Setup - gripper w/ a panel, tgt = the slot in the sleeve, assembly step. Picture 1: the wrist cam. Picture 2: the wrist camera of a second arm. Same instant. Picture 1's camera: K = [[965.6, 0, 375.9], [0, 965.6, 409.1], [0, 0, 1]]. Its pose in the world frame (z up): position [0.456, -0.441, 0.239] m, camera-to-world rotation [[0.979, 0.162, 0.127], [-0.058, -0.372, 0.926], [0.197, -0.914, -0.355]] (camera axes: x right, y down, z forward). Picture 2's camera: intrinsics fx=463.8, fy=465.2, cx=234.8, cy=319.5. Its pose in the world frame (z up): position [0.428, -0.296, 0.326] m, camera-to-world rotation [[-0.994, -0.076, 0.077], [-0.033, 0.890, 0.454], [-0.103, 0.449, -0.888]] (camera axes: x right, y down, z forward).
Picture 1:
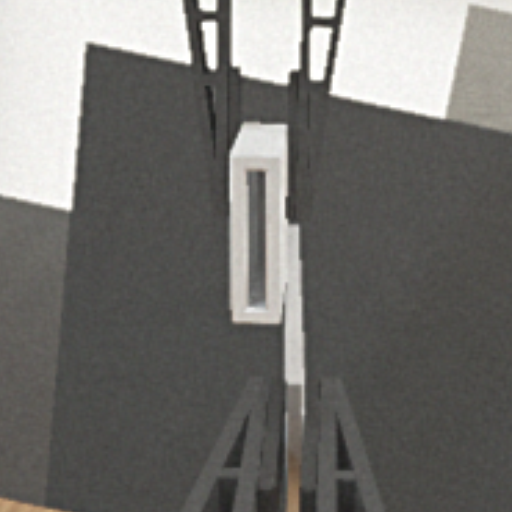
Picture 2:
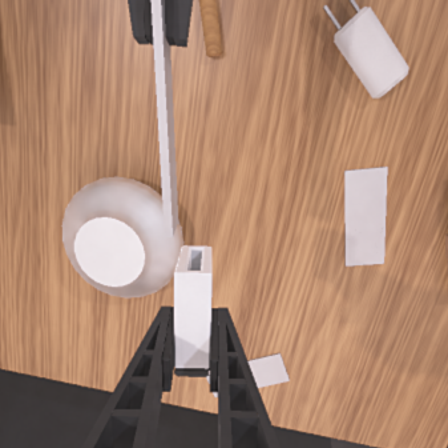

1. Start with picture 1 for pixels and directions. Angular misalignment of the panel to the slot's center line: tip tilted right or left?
left

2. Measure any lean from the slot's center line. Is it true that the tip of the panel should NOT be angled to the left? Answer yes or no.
yes

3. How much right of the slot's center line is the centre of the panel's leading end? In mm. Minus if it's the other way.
8

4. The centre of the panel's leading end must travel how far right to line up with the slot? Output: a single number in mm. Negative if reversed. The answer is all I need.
-8

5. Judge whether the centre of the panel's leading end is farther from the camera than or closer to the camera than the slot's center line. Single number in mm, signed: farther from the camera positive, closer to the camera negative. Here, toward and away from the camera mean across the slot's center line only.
6

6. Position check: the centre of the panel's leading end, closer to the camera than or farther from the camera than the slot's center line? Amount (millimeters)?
6 mm farther
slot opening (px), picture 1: x=256, y=242
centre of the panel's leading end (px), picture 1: x=291, y=292
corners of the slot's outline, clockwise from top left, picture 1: x=246, y=170, x=265, y=171, x=265, y=309, x=247, y=308
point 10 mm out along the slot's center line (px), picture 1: x=252, y=259
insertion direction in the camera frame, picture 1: [-0.04, -0.47, 0.88]
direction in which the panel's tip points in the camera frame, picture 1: [-0.08, -0.47, 0.88]
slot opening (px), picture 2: x=195, y=257
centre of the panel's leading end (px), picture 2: x=172, y=229
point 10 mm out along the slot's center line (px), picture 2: x=195, y=223
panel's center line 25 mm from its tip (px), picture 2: x=167, y=141
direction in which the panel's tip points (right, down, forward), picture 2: [0.00, 0.93, 0.36]
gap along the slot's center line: 7 mm
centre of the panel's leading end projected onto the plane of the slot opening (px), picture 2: x=172, y=251
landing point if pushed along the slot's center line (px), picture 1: x=293, y=279

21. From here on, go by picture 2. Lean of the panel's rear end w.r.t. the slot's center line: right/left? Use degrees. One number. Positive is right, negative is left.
-3

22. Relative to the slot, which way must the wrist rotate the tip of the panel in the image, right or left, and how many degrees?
Left, 3 degrees
